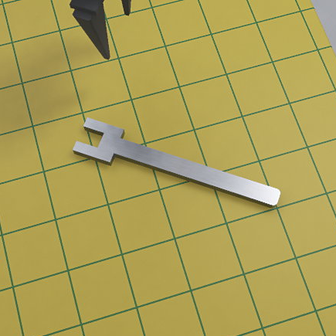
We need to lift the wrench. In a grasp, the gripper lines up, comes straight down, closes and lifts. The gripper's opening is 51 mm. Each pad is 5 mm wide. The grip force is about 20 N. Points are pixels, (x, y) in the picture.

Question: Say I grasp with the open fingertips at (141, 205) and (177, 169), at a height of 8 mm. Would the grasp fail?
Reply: Yes.
